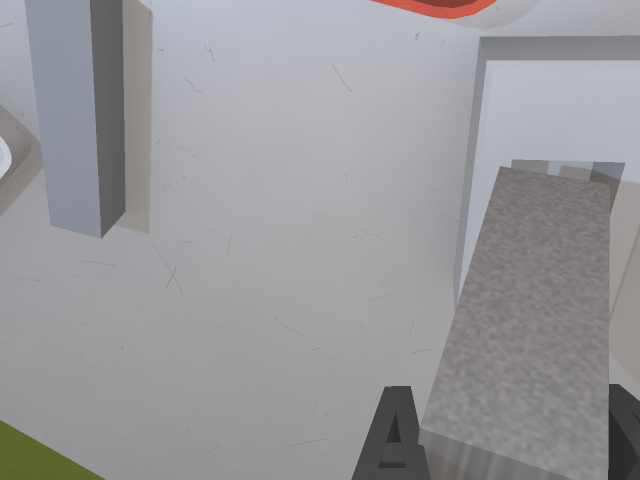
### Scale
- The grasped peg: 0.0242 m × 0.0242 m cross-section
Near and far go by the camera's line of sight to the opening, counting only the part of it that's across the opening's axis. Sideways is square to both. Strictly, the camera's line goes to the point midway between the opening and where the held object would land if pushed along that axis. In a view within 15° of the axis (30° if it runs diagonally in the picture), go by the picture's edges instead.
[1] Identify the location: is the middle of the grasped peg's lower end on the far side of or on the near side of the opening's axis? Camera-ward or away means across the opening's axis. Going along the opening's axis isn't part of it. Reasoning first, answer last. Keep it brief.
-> Leading end at (541, 217), opening at (557, 207)
Gap along the axis ≈ 14.2 mm
Pushed straight in, it lands at (532, 189)
Its miss has a component of 24.7 px to the near side
Scale that way ≈ 3.17 px/mm
Offset = 24.7 / 3.17 = 7.8 mm
=> near side
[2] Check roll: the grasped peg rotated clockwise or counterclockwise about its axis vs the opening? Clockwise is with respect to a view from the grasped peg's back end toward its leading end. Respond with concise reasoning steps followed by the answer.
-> Across its leading end, its midline runs from (491, 207) to (594, 227)
Matched to the opening, that would run from (491, 208) to (595, 225)
So it's rolled about 2° clockwise
=> clockwise
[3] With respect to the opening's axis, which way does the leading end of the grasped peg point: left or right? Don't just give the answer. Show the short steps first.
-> Leading end at (541, 217)
50 mm back along its center line: (515, 370)
If it were straight, that would be at (591, 369)
The difference has a component of 72.4 px left
At about 6.01 px/mm, that's 72.4 / 6.01 = 12.0 mm
Its back end leans asin(12.0 / 50) = 14° that way, so its leading end points right
=> right
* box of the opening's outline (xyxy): [497, 159, 625, 251]
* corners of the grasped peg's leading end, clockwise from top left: (499, 166), (610, 184), (581, 265), (484, 244)
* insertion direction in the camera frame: [0.16, -0.55, 0.82]
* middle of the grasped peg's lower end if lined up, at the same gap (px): (568, 236)
